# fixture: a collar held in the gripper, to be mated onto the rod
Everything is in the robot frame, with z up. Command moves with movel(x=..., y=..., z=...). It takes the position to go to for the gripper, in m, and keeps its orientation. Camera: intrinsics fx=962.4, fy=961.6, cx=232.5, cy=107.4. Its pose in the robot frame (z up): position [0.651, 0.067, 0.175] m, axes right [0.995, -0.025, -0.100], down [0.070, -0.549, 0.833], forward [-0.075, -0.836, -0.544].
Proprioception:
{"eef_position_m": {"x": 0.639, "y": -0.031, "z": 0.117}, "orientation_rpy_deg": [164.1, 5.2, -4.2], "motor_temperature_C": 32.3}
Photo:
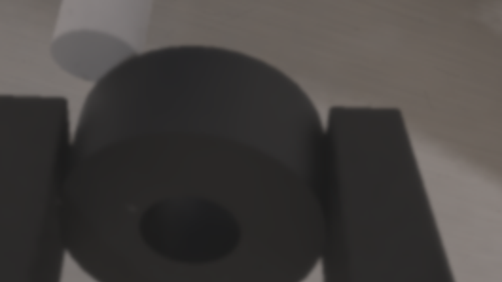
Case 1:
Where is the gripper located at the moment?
{"x": 0.639, "y": -0.031, "z": 0.117}
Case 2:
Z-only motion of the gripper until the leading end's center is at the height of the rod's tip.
movel(x=0.639, y=-0.031, z=0.112)
